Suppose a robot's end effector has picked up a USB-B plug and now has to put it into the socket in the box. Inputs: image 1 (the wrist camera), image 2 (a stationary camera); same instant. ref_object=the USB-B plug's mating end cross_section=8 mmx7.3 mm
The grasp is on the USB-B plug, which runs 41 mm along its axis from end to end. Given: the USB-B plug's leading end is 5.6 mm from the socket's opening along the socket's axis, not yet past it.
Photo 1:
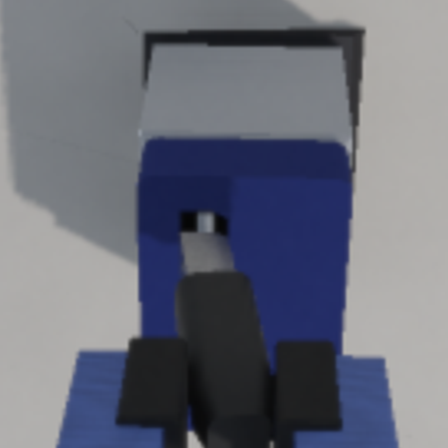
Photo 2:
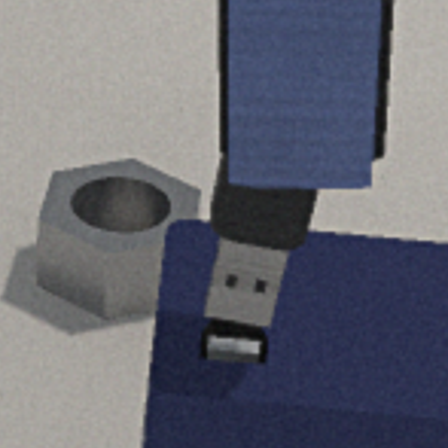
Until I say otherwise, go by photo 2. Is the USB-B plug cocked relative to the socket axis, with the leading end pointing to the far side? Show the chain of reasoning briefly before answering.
If it were straight, the USB-B plug would be seen about 48° from end-on
It's seen about 57° from end-on
Its rear end leans 57 - 48 = 9° to the far side, so its leading end points to the near side
Final answer: no
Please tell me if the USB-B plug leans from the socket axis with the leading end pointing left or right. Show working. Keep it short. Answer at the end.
Leading end at (237, 306)
10 mm back along its center line: (254, 237)
If it were straight, that would be at (244, 243)
The difference has a component of 9.0 px right
At about 8.41 px/mm, that's 9.0 / 8.41 = 1.1 mm
Its rear end leans asin(1.1 / 10) = 6° that way, so its leading end points left
Final answer: left
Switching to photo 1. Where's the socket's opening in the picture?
(204, 234)
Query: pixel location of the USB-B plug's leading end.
(203, 252)
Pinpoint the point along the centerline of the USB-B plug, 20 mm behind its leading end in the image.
(219, 335)
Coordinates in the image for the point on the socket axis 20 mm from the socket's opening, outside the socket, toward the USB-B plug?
(200, 302)
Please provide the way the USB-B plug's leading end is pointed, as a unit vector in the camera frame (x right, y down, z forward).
[-0.13, -0.66, 0.74]
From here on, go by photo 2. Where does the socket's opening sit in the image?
(234, 340)
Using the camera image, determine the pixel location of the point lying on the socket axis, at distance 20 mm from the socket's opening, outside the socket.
(247, 215)
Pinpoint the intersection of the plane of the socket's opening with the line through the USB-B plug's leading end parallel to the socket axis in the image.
(234, 340)
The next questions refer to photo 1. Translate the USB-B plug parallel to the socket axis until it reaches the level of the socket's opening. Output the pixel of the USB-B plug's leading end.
(204, 234)
